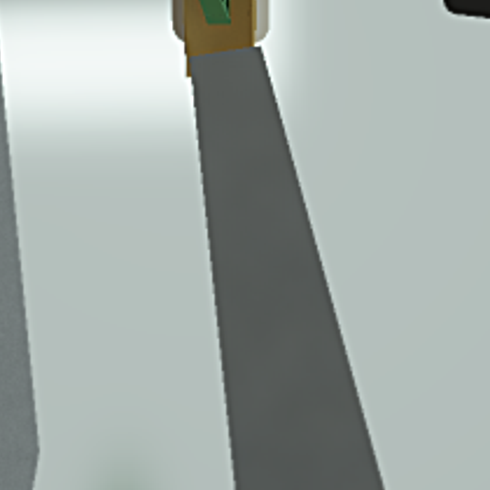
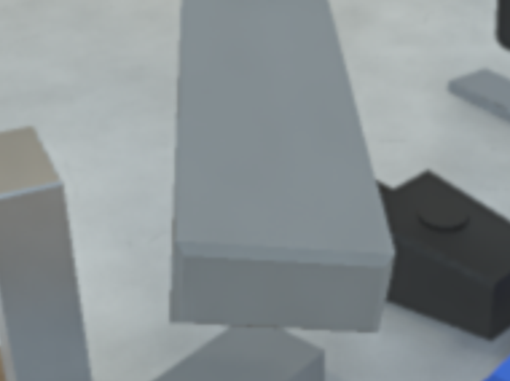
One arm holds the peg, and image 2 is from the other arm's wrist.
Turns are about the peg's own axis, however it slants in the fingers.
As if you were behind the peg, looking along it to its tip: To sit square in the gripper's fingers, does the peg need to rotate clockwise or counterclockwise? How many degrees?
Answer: Clockwise, 9°
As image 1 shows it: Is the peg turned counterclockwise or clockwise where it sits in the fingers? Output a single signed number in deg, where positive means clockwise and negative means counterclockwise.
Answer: -9
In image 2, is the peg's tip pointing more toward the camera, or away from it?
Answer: Toward
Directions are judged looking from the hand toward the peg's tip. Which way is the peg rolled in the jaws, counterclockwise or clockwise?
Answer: Counterclockwise
